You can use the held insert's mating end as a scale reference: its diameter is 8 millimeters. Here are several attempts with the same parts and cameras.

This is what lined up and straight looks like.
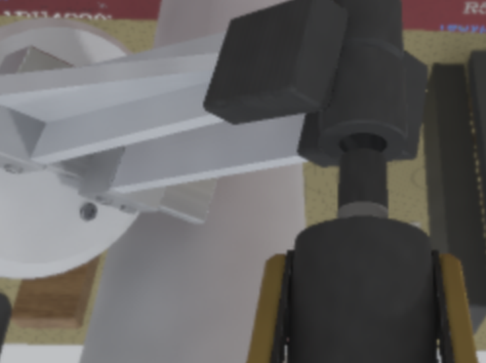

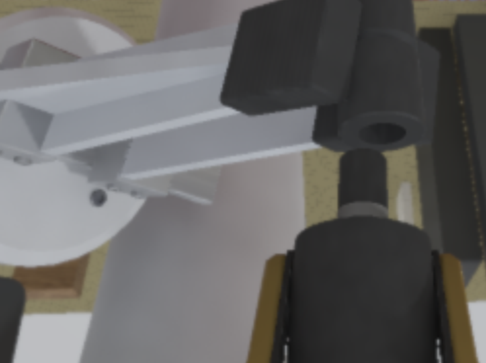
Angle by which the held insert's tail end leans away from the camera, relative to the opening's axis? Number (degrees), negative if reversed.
-3
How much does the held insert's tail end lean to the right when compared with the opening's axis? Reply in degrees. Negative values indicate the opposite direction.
-2

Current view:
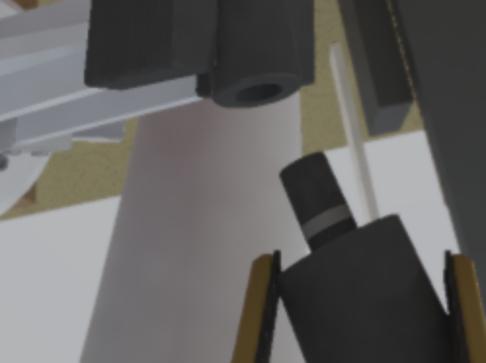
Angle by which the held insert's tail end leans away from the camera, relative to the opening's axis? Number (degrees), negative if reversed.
-1
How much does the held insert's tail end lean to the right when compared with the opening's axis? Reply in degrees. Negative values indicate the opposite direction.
+13

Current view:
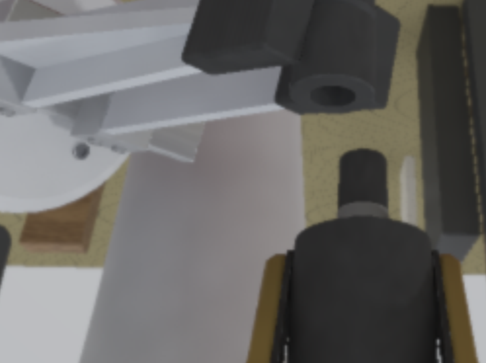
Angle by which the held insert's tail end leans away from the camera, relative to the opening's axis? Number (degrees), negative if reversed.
-5
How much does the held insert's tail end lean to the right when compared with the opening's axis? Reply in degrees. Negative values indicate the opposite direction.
0

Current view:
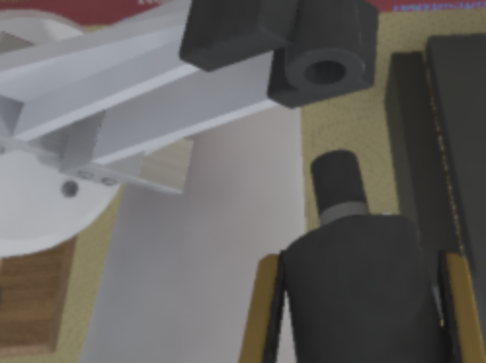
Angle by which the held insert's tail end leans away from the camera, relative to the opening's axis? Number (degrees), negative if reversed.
0
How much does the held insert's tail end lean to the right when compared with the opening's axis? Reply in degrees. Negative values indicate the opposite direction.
+7

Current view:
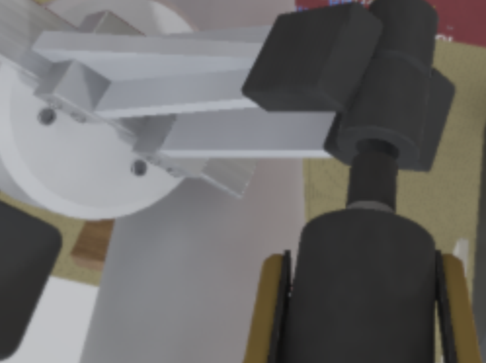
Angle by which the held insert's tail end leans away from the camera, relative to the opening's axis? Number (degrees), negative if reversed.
-7
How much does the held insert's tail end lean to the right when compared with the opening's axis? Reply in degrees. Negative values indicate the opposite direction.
+5

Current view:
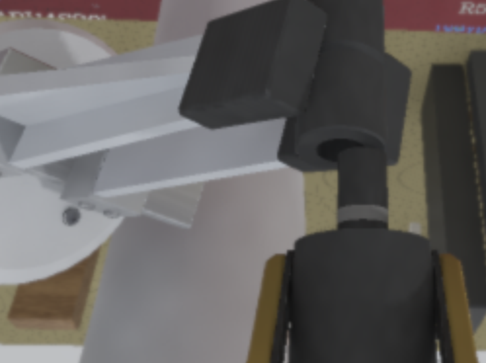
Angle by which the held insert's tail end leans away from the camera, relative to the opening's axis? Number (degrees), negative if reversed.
+8
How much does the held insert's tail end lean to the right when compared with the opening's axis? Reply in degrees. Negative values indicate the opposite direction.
0
